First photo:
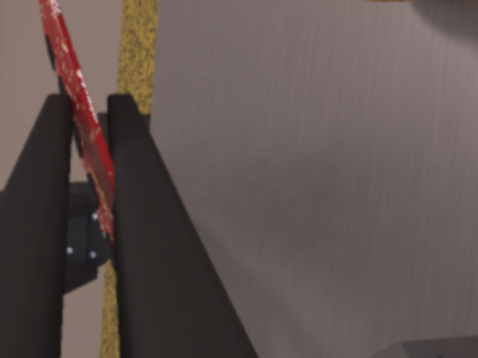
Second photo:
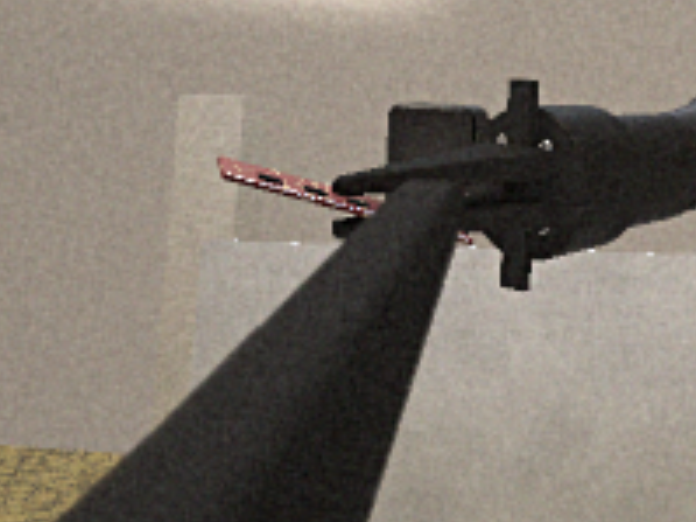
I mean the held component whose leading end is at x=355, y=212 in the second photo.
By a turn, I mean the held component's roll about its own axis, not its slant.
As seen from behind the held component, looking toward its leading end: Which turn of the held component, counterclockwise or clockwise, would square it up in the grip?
clockwise
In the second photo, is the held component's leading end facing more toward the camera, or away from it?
toward
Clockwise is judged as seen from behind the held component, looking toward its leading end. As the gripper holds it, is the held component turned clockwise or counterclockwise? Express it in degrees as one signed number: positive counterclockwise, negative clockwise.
16.6
